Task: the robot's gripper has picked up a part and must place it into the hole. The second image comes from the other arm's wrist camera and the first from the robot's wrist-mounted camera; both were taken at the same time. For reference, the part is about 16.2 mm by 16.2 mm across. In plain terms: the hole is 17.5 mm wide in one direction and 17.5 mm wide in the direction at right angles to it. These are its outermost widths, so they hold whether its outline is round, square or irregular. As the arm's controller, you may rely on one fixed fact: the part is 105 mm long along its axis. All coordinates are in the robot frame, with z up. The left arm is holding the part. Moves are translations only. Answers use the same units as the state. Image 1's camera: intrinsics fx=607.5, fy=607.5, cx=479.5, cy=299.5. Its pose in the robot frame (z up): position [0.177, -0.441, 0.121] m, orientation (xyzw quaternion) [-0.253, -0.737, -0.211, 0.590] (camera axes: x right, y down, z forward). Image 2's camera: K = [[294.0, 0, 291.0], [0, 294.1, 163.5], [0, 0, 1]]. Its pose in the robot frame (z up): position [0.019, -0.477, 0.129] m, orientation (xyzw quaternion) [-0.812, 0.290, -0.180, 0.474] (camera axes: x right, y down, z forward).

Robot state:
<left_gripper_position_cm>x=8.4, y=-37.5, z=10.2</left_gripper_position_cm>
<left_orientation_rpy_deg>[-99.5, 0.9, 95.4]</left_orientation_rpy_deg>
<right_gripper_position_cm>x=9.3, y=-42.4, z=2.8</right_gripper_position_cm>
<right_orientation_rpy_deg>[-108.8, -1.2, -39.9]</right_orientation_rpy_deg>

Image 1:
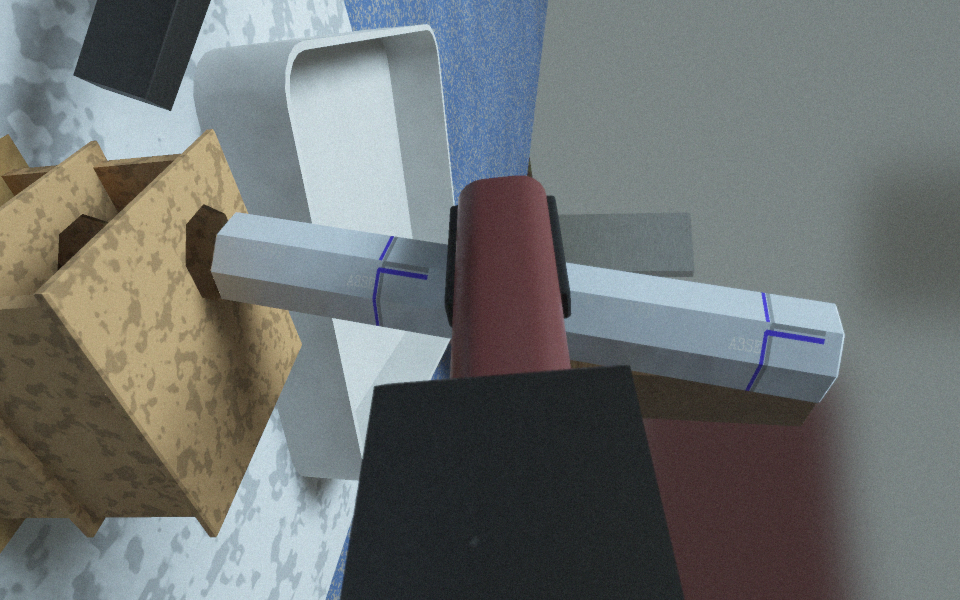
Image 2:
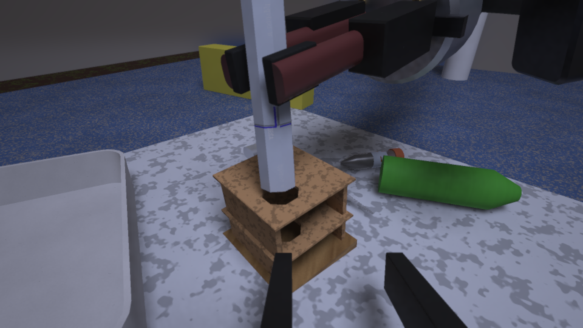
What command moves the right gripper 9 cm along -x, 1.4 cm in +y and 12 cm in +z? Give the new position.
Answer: x=0.3, y=-41.0, z=14.8
